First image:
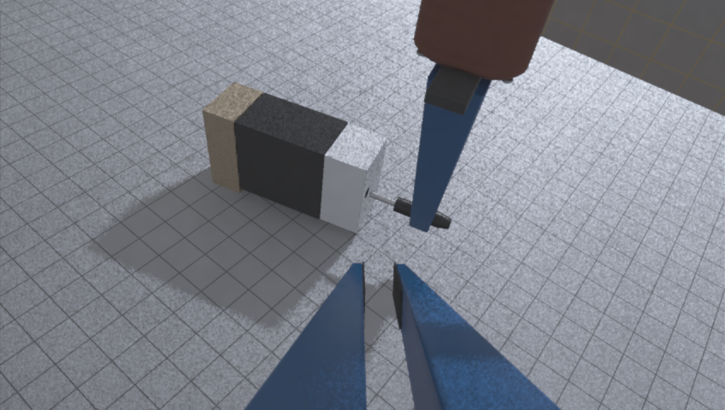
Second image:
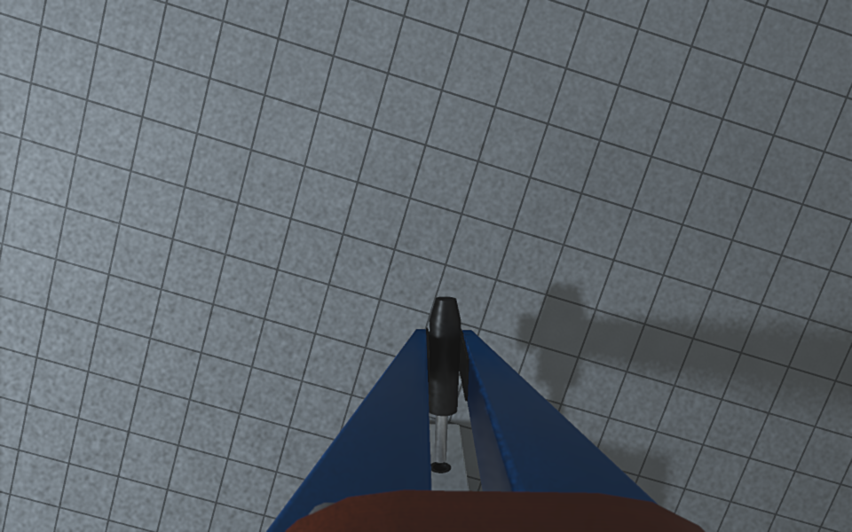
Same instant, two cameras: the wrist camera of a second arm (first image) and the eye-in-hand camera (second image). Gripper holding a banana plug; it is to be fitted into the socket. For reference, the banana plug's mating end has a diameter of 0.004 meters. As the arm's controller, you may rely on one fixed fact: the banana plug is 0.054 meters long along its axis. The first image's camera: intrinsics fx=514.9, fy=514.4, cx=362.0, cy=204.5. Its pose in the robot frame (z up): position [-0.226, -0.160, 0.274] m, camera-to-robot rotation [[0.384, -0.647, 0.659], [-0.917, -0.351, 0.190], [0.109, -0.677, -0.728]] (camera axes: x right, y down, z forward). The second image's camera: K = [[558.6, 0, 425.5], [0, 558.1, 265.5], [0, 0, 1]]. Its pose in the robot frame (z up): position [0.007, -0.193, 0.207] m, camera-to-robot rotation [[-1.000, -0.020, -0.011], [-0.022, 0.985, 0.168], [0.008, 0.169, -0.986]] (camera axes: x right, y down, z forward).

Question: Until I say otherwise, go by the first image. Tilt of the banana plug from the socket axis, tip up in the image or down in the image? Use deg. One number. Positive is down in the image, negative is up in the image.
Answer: 0
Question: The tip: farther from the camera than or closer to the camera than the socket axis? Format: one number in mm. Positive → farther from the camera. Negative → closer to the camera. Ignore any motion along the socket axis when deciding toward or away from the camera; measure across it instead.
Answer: 0.0
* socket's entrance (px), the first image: (366,192)
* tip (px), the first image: (370,193)
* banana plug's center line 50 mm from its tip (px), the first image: (443,221)
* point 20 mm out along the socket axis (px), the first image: (395,203)
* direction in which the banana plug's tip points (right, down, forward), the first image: [-0.91, -0.36, 0.19]
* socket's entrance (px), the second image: (440,467)
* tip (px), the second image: (440,461)
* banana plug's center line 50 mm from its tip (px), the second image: (445,312)
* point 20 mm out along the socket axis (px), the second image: (441,409)
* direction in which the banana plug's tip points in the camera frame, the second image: [-0.03, 0.99, 0.17]
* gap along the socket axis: 2.2 mm
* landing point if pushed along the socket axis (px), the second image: (439,467)
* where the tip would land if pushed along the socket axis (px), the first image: (367,192)
